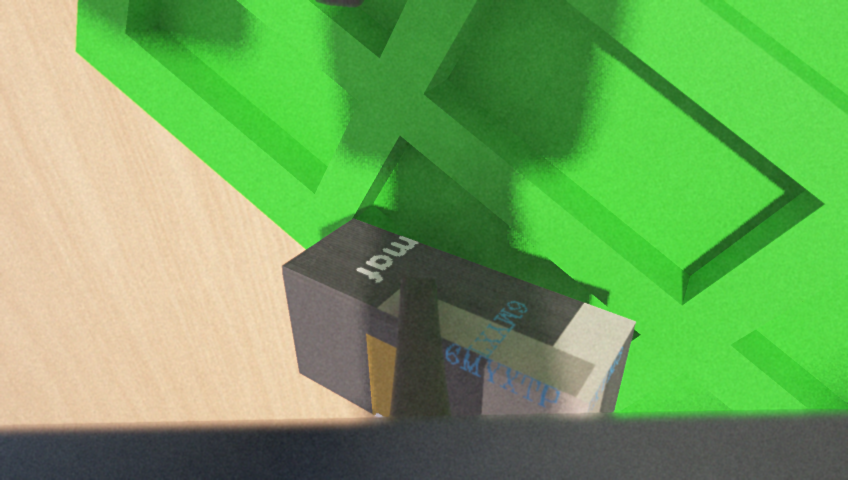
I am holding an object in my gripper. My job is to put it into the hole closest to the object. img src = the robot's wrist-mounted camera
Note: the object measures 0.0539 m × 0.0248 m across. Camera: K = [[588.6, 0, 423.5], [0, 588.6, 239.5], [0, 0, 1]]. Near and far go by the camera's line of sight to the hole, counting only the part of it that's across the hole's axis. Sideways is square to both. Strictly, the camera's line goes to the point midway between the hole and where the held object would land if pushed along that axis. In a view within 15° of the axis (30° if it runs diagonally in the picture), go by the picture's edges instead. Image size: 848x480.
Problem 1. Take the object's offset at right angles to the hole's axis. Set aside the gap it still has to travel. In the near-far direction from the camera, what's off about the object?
It's too far from the camera.

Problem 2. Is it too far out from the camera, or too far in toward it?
Too far out from the camera, 1.1 mm.

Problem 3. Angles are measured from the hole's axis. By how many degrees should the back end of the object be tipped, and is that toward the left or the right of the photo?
5°, toward the right.

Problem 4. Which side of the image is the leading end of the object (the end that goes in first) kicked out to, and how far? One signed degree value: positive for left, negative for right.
-5°

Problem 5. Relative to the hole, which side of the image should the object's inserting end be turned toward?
Left

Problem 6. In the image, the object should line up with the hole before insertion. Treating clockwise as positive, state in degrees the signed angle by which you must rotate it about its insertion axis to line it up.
+31°

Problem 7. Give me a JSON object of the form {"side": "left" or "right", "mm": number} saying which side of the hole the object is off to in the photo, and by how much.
{"side": "right", "mm": 4.0}

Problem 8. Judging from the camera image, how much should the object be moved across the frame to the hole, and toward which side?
4.0 mm toward the left
